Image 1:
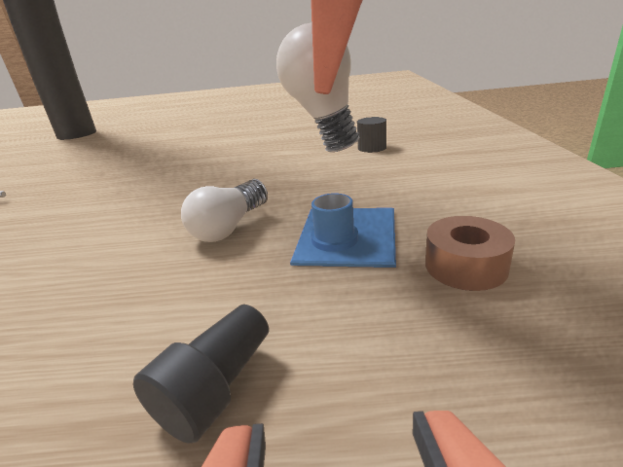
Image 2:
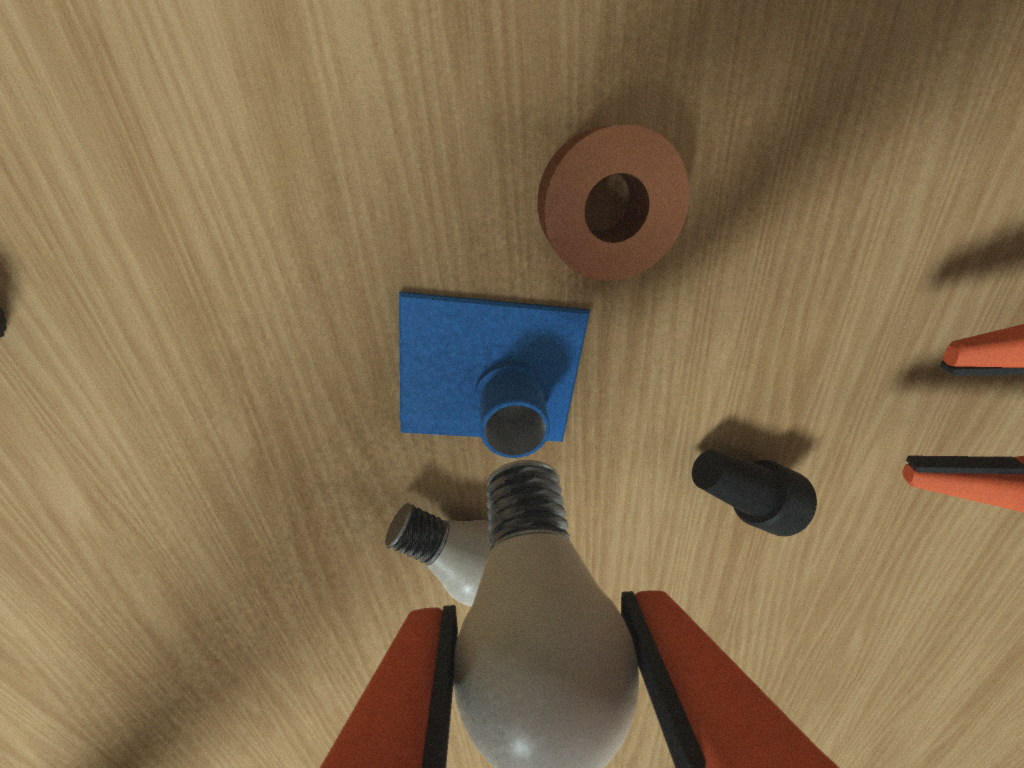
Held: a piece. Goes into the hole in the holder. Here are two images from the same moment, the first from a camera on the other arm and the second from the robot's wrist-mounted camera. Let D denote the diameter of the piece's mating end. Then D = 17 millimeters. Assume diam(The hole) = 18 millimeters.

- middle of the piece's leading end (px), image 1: (342, 144)
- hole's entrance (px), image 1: (331, 201)
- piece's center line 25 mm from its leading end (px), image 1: (323, 91)
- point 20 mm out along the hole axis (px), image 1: (329, 163)
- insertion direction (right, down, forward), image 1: [0.09, 0.87, 0.48]
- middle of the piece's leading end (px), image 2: (522, 479)
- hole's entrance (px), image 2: (515, 431)
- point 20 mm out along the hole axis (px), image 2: (520, 477)
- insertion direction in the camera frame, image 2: [-0.06, -0.49, 0.87]
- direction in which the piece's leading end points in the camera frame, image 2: [-0.09, -0.71, 0.70]
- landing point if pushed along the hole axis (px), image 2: (514, 411)
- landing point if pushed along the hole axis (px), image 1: (346, 200)
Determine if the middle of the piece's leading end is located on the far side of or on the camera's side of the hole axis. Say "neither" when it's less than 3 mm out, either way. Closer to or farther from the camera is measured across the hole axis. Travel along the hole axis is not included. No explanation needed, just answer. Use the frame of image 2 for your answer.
camera's side
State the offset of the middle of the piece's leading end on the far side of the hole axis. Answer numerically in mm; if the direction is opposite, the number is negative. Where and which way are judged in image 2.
-7.0
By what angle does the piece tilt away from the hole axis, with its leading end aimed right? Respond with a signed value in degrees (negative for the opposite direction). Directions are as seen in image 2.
0
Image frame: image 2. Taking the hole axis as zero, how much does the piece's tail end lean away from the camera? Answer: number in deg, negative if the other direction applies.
16
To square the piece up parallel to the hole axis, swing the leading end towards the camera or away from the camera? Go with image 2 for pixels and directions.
away
